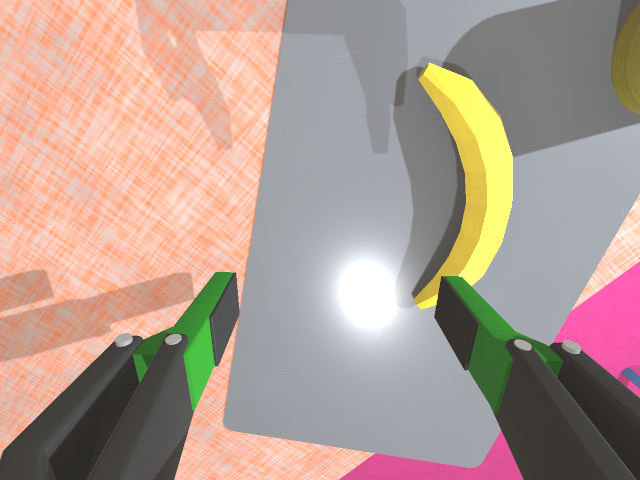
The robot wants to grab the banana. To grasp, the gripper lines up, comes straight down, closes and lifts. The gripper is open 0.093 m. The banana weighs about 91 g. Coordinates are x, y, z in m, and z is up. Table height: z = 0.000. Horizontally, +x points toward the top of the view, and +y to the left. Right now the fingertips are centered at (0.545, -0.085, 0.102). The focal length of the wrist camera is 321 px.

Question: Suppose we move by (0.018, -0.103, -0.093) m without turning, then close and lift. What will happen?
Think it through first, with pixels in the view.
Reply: Open fingertips: (410, 204) and (539, 206)
Their height above the table: 0.008 m
Way in: clear.
The fingers overlap it by 0.019 m from their tips.
Width at the pads: 0.033 m
Once gripped, the pads press on it about 5° from head-on.
Weight: about 91 g
Center of mass: (472, 201), 0.011 m horizontally from the middle of where it's gripped
The pads can hold that.
Answer: It's held firmly, and lifts cleanly.
